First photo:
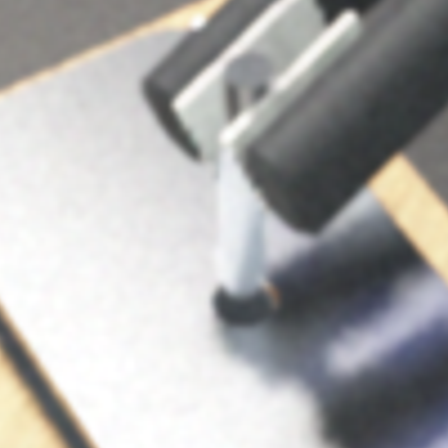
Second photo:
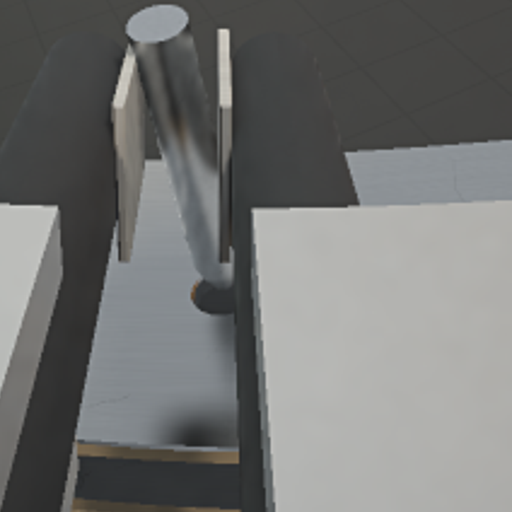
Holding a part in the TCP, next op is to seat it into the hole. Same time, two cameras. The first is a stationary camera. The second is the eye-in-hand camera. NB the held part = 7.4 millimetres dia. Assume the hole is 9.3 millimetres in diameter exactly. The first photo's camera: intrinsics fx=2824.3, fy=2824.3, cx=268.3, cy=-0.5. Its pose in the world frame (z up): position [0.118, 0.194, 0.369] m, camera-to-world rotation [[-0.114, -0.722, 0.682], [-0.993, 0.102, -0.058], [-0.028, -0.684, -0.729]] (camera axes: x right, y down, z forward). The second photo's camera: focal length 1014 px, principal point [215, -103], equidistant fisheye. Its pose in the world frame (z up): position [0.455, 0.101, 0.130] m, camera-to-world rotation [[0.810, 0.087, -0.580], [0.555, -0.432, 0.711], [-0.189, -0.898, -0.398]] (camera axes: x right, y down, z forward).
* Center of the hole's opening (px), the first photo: [243, 301]
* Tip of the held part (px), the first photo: [241, 288]
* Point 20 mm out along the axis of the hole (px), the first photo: [238, 219]
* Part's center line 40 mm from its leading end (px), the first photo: [246, 102]
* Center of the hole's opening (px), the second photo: [224, 290]
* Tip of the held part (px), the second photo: [223, 277]
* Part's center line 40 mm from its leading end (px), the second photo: [168, 66]
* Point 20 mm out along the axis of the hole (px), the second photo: [197, 190]
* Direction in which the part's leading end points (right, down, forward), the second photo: [0.17, 0.86, 0.47]
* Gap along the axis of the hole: 2.8 mm
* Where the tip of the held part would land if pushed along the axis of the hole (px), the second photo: [227, 290]
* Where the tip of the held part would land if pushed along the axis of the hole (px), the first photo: [242, 299]

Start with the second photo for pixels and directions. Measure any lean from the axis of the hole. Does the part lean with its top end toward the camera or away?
toward

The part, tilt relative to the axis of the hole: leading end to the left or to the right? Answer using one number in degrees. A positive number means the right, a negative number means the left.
0

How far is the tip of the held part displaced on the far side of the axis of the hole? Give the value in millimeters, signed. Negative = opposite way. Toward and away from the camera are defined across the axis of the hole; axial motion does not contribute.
-0.2
